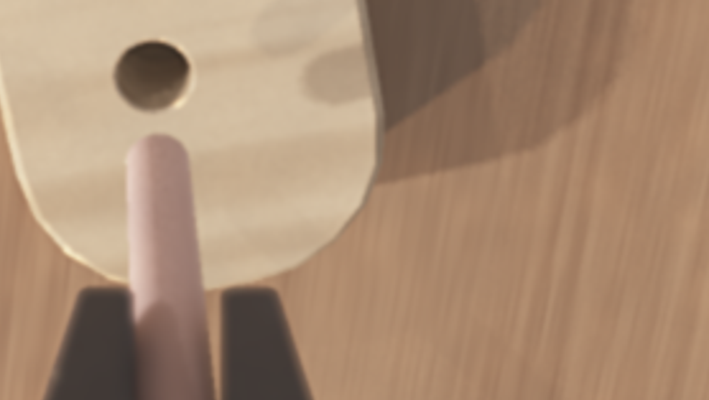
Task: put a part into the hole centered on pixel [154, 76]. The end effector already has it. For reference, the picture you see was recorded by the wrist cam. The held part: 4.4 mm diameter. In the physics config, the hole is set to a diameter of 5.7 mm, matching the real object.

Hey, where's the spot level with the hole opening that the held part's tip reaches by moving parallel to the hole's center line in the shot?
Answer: x=158, y=119
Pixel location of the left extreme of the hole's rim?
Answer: x=115, y=75
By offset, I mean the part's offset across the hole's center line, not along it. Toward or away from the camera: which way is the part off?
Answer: Away from the camera
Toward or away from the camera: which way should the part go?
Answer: Toward the camera
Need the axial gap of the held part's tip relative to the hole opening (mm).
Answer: 6.0 mm
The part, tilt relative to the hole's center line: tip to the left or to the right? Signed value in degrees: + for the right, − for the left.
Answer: -3
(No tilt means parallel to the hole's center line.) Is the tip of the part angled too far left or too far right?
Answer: Too far left
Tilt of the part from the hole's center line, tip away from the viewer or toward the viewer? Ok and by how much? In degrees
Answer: 0 degrees
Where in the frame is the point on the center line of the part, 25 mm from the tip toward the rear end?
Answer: x=173, y=381
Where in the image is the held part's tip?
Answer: x=157, y=159
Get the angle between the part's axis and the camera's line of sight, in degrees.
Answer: 28 degrees
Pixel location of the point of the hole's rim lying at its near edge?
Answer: x=155, y=40
